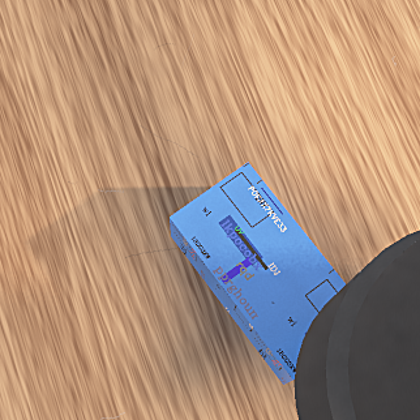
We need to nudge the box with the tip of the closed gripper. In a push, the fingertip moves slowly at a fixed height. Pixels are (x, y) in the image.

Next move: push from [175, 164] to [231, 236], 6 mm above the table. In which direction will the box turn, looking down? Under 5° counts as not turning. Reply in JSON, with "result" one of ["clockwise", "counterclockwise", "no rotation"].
{"result": "no rotation"}
